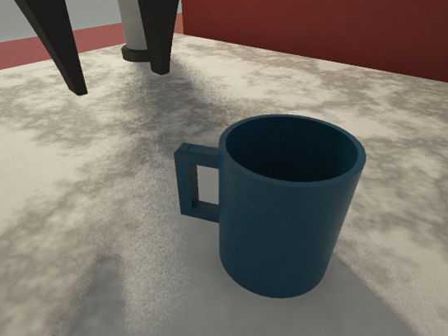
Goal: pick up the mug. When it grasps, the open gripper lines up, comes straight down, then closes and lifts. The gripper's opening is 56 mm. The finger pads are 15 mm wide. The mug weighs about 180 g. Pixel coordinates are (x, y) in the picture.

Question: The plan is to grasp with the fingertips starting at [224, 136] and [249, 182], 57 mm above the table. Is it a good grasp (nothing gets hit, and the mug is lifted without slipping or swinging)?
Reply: Yes
